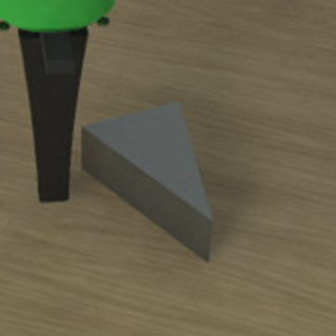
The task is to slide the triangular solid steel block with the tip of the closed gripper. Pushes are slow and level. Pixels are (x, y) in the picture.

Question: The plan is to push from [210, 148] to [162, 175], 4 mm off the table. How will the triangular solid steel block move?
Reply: It slides, and turns counterclockwise by about 15° (seen from above).
